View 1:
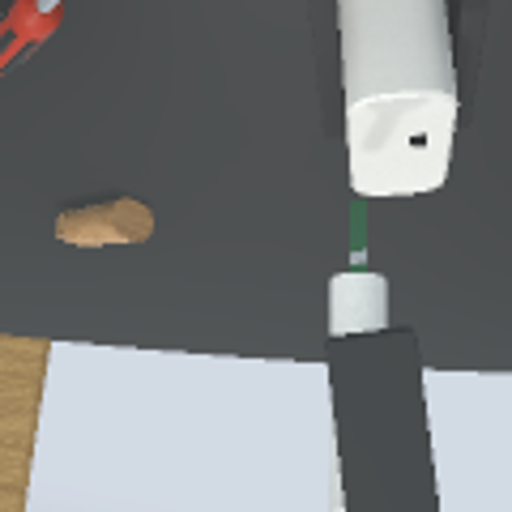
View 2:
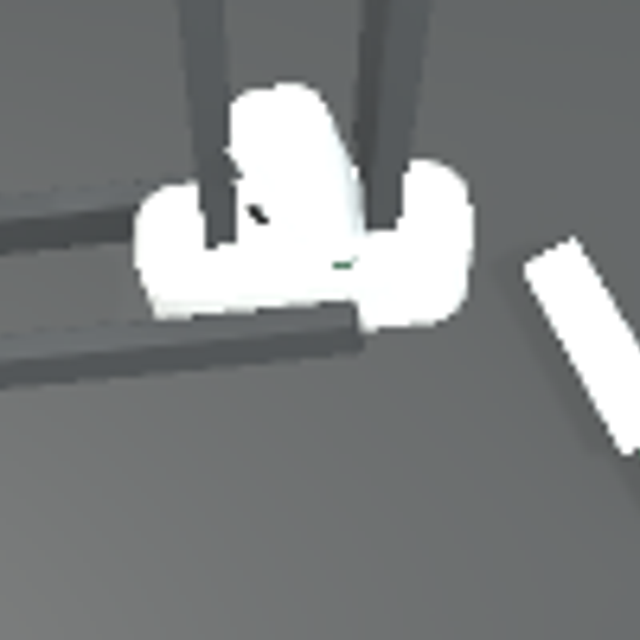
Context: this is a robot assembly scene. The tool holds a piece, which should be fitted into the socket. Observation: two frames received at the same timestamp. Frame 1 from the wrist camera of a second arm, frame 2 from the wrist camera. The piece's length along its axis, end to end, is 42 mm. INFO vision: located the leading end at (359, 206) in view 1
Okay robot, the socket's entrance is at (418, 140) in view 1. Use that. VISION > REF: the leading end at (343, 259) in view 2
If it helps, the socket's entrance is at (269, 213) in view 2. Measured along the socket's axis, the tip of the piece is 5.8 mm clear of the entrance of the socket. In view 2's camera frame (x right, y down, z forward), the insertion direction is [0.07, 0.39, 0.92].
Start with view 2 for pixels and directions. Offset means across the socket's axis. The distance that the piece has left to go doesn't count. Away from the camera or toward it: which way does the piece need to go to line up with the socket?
away

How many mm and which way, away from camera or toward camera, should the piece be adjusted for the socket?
8.6 mm away from the camera.

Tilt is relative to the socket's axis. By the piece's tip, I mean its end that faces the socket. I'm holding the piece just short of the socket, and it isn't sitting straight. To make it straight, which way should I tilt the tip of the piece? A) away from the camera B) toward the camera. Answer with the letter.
B

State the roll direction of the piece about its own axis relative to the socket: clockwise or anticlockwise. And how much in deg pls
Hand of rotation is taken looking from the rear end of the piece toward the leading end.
Can't tell exactly from this view: somewhere between 21 deg clockwise and 13 deg anticlockwise. I'd look again from closer, or from another side.

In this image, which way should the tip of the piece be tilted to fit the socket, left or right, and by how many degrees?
Left, 7 degrees

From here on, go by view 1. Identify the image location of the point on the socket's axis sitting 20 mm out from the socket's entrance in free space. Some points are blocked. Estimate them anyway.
(433, 289)

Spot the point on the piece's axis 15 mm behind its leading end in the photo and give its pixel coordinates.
(358, 311)

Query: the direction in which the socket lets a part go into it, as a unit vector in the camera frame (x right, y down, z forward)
[-0.08, -0.92, 0.39]

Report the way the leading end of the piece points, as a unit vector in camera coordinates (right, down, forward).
[0.01, -0.87, 0.50]

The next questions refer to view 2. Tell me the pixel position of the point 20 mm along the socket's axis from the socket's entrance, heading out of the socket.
(255, 137)

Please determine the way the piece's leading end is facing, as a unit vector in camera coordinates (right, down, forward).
[0.18, 0.30, 0.94]

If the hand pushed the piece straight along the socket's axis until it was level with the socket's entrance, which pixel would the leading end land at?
(345, 278)

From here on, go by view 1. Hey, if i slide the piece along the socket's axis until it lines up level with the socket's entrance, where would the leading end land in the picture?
(355, 165)

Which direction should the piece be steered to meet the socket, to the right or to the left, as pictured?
It should be steered to the right.
